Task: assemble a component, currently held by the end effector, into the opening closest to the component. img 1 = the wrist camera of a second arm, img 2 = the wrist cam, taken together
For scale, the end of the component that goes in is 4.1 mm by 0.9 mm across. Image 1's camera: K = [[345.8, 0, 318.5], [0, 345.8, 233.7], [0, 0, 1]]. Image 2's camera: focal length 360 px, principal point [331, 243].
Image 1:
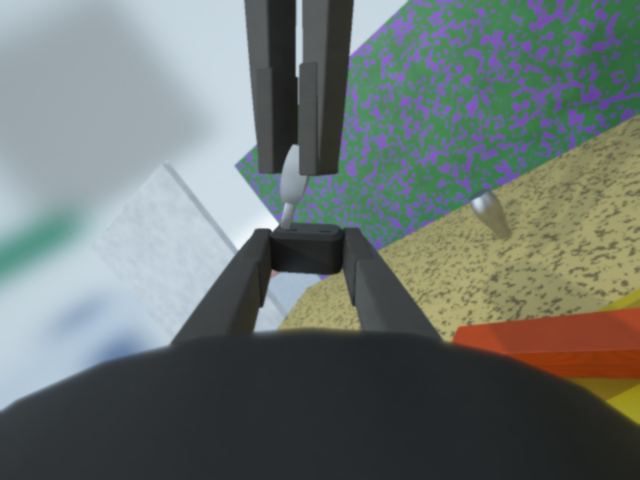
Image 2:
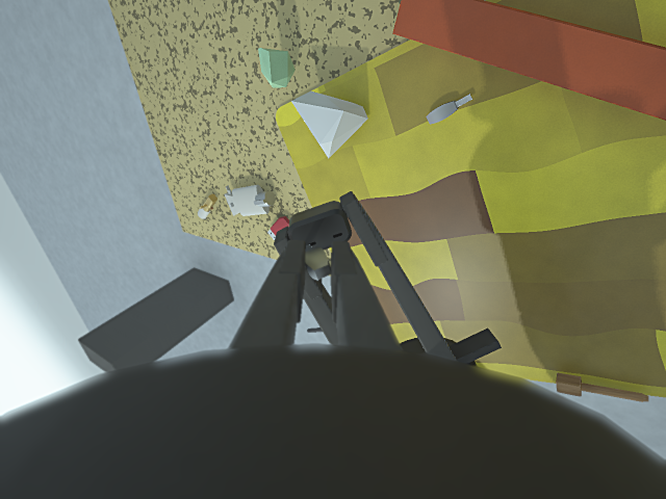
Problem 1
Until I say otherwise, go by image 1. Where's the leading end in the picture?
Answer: [285, 228]
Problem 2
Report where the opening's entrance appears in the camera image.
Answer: [291, 230]
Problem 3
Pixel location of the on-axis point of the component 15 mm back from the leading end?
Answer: [292, 192]
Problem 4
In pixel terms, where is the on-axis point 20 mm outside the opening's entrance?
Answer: [290, 179]
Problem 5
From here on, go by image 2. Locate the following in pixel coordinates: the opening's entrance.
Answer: [311, 244]
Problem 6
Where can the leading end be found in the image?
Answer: [306, 246]
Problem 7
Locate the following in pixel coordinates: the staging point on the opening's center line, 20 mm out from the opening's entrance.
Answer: [311, 262]
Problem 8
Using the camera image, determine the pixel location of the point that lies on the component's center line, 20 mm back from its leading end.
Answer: [315, 261]
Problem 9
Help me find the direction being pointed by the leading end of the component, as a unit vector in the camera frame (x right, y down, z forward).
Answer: [-0.27, -0.30, 0.92]
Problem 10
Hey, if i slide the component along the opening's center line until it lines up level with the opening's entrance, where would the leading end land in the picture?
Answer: [306, 245]
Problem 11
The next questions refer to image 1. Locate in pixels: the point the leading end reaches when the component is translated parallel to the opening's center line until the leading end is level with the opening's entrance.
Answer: [285, 229]
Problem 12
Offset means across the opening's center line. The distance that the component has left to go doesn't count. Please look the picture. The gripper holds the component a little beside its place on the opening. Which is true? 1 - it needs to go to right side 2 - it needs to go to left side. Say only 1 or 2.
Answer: 1
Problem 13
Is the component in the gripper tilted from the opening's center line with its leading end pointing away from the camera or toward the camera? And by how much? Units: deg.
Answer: 3° away
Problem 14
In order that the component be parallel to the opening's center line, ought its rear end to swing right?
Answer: No
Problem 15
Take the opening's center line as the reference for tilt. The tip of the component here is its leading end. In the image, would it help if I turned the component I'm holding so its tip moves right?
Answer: Yes
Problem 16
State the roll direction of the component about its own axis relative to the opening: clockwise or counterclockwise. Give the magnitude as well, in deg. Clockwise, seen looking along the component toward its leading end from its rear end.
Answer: Unclear from this view: probably between 8° clockwise and 22° counterclockwise. I'd look again from closer, or from another side.
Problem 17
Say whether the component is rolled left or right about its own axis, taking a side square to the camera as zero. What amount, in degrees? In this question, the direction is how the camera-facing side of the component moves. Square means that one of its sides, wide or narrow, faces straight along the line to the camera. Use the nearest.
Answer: Unclear from this view: probably between 23° left and 23° right. A closer look or another angle would help.
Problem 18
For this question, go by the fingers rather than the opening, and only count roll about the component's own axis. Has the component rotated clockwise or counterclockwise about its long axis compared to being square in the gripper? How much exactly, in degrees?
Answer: Can't tell exactly from this view: somewhere between 16° counterclockwise and 46° counterclockwise. I'd look again from closer, or from another side.
